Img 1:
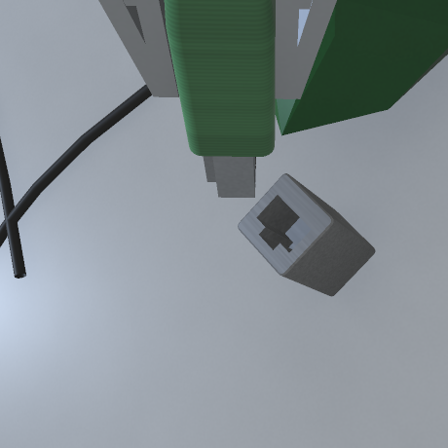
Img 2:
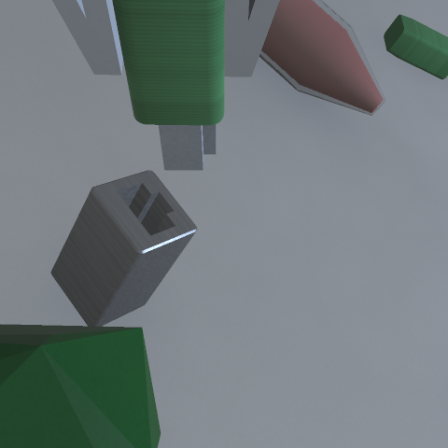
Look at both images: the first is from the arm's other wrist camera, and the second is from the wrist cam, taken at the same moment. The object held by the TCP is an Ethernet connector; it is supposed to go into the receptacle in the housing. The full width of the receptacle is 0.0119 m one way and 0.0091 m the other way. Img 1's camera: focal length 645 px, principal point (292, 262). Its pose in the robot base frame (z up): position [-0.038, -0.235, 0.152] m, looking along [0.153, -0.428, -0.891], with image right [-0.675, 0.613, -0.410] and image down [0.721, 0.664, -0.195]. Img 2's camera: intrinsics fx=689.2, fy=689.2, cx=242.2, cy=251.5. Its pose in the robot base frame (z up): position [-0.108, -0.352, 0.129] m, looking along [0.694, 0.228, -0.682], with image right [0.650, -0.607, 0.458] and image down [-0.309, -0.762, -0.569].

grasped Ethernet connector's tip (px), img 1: (237, 171)
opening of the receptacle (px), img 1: (283, 223)
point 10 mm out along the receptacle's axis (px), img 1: (262, 211)
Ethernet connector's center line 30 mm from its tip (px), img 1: (227, 53)
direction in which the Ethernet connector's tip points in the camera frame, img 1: [-0.03, 0.44, 0.90]
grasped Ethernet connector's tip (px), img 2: (185, 142)
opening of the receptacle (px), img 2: (146, 208)
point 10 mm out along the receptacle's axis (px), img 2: (165, 176)
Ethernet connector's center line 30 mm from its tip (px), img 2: (174, 15)
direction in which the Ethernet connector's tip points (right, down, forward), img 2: [-0.03, 0.44, 0.90]
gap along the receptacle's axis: 22.7 mm
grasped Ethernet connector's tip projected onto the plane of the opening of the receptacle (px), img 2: (138, 221)
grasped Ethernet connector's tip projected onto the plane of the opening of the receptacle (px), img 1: (288, 205)

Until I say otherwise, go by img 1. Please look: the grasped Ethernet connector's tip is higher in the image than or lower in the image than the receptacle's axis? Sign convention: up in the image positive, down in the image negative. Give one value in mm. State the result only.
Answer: 3.9

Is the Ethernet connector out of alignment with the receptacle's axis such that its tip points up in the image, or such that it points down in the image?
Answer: down

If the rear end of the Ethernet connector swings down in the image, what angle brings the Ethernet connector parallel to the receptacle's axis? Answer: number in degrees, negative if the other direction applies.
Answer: 14

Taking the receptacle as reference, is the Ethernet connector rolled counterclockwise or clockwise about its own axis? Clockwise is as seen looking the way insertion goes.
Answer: clockwise

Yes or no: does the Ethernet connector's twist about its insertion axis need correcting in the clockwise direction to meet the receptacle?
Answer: No

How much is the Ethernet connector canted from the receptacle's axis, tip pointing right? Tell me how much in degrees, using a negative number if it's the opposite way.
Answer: -25
